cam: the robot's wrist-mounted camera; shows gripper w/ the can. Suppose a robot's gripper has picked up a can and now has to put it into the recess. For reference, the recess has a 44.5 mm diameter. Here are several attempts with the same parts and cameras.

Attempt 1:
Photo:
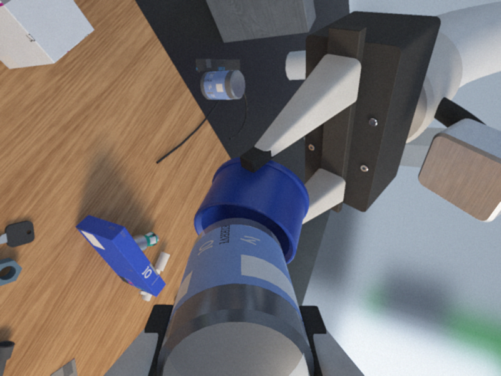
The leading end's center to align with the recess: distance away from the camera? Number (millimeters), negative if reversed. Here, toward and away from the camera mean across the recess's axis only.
+3

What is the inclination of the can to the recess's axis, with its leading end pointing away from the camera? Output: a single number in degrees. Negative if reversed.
+32

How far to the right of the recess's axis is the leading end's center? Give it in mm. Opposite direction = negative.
+1
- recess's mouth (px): (242, 239)

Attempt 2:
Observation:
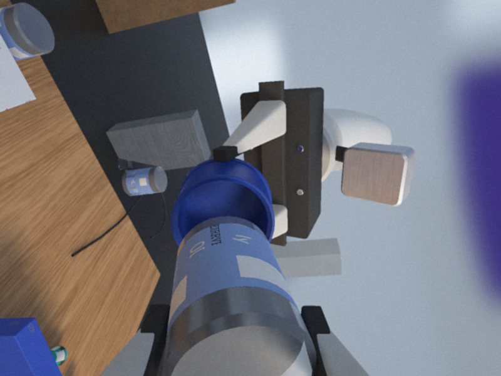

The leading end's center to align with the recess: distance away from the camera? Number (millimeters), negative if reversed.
-6

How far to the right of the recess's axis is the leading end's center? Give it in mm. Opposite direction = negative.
+2
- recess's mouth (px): (222, 225)

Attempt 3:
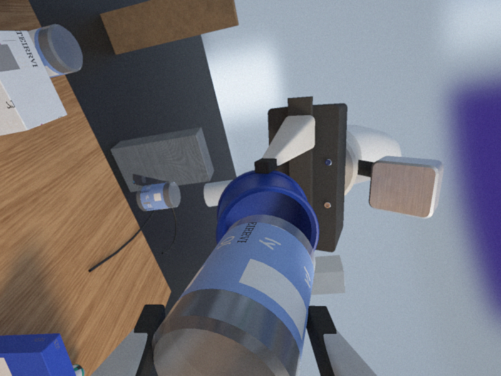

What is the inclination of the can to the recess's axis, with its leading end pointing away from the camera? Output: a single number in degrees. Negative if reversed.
-2

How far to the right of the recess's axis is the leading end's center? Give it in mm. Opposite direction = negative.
-2
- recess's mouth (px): (267, 235)

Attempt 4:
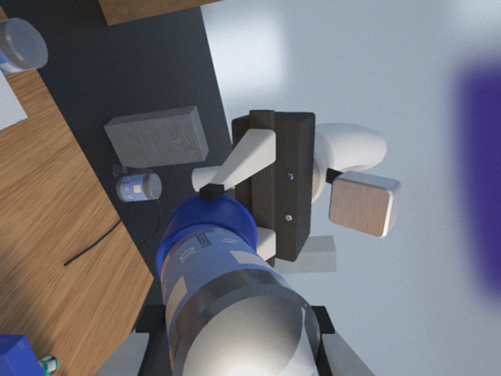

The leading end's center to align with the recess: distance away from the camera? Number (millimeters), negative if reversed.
+8

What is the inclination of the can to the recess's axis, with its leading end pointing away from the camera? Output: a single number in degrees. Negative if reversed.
+16

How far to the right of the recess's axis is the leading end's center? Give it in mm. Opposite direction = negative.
+1
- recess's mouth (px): (206, 265)
